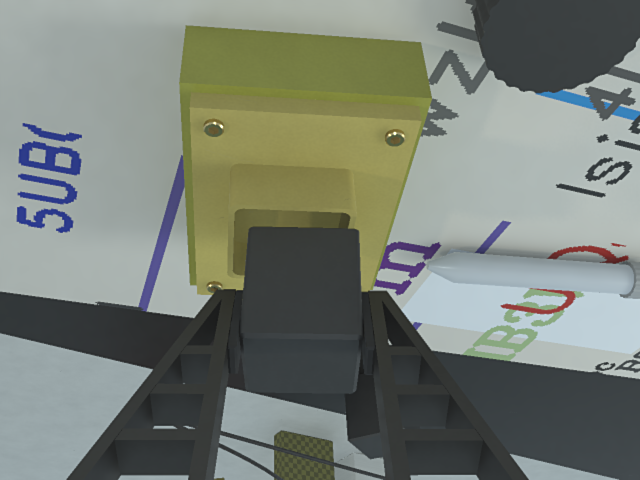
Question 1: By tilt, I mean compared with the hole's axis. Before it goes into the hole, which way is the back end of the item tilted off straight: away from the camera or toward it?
The back end is tilted 2° toward the camera.
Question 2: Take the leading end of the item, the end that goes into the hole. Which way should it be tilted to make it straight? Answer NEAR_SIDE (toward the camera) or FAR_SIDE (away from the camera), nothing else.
NEAR_SIDE
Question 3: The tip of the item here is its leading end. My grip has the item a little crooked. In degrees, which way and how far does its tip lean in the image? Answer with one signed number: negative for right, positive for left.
-3°
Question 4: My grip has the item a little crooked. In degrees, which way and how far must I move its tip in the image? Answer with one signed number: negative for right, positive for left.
3°
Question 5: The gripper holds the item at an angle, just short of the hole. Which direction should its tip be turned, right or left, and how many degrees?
Left, 3 degrees
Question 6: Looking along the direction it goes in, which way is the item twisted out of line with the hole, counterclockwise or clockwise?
It's twisted 5° counterclockwise out of line.
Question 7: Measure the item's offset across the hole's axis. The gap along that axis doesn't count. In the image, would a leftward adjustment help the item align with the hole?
Yes
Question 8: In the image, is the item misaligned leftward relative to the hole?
No
